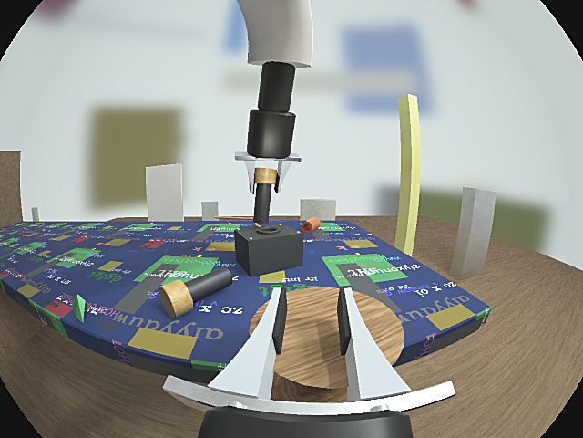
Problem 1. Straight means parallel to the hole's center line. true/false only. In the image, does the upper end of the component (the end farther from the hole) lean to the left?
false
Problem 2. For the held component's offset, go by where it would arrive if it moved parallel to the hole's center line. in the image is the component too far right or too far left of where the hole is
too far left
